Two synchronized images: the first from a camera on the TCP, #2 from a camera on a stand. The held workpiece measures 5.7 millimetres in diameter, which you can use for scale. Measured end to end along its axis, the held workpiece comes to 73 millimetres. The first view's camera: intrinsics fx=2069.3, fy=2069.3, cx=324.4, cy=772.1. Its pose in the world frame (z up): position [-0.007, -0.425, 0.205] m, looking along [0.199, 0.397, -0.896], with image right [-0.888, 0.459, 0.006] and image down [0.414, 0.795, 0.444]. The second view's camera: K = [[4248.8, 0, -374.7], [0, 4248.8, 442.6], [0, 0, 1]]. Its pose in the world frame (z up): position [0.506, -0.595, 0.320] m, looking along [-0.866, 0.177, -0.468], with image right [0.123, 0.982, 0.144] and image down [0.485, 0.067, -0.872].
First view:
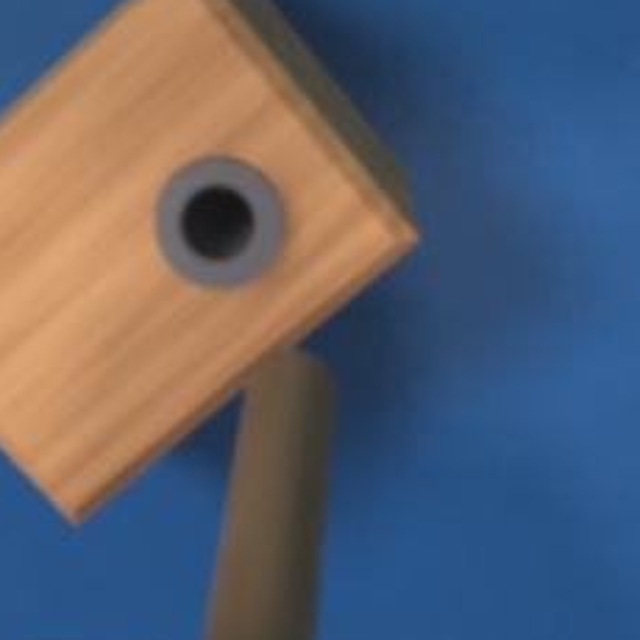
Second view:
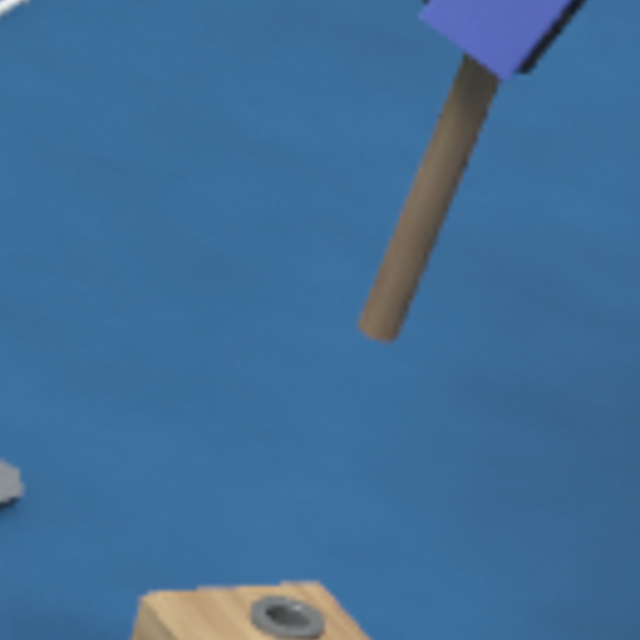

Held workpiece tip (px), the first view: [291, 391]
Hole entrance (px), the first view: [218, 225]
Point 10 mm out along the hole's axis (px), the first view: [213, 251]
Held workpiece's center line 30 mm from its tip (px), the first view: [262, 621]
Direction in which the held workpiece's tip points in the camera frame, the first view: [0.04, -0.55, 0.84]
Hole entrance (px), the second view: [288, 615]
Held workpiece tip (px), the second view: [377, 330]
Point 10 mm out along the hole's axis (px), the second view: [304, 553]
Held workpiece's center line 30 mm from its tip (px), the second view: [452, 142]
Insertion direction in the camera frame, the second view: [-0.14, 0.87, 0.47]
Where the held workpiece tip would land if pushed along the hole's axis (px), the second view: [308, 599]
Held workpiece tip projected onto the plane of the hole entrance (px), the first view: [296, 245]
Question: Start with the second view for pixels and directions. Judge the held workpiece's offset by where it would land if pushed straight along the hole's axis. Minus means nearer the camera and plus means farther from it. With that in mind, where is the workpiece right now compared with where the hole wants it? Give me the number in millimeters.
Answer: +6 mm
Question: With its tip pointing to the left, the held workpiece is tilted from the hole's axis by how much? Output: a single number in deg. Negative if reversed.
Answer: 6.5
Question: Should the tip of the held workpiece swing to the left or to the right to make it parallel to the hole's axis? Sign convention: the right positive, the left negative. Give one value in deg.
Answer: 6.5
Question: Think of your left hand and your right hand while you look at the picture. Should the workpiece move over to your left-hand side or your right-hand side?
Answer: It should move over to the left-hand side.
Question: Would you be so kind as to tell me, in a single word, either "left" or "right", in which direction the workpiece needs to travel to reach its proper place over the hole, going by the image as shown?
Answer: left
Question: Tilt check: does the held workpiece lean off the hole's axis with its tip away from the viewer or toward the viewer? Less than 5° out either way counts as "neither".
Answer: neither
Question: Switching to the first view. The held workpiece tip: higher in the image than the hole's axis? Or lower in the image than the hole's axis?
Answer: Lower
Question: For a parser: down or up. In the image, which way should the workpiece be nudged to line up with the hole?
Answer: up
